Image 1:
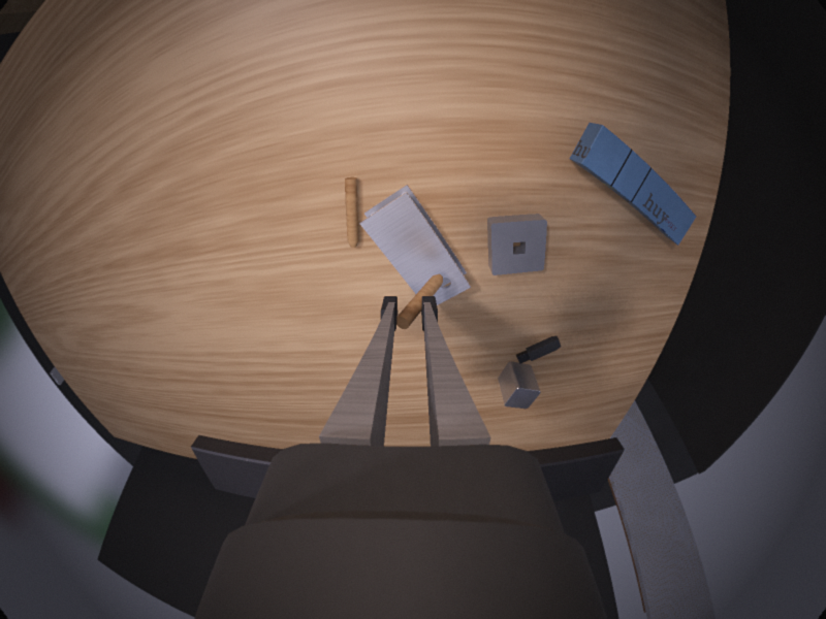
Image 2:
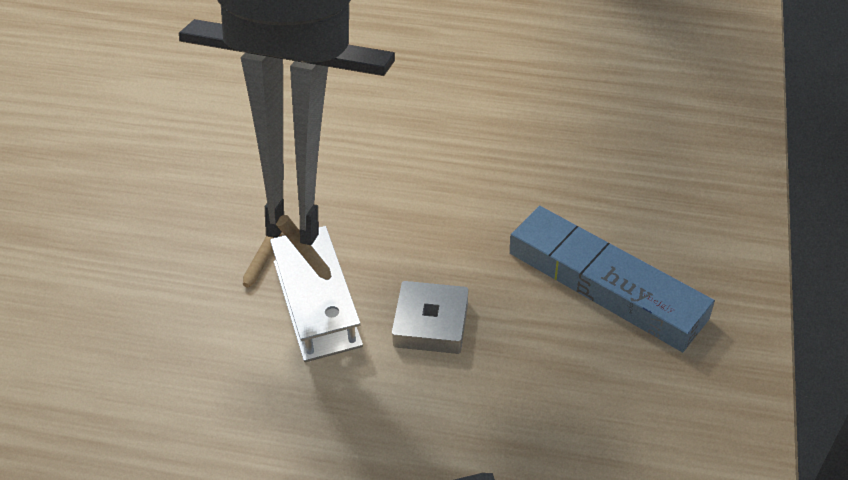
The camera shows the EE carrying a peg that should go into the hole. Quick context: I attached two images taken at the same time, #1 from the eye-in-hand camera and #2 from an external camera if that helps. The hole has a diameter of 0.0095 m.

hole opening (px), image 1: [445, 283]
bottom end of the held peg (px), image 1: [439, 277]
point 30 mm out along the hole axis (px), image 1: [448, 305]
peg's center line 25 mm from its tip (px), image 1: [424, 295]
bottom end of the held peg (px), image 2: [328, 277]
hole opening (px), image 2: [332, 311]
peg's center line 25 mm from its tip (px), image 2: [307, 252]
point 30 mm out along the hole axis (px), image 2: [327, 281]
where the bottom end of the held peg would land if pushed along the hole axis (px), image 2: [330, 293]
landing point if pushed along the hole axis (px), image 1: [438, 266]

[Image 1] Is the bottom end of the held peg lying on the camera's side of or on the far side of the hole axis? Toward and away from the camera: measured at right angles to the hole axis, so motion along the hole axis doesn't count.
camera's side

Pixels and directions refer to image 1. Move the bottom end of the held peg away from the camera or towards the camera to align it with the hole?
away

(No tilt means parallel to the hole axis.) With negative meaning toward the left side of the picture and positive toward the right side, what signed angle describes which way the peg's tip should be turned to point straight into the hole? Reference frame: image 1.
-27°

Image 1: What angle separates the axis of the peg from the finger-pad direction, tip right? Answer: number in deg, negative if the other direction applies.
+27

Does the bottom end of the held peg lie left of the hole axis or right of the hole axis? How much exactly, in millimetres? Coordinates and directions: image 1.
3 mm left

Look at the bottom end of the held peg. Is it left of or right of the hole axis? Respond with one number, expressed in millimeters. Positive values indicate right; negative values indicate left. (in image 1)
-3

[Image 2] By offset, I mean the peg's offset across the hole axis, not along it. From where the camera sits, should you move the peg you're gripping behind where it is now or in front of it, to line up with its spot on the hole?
In front
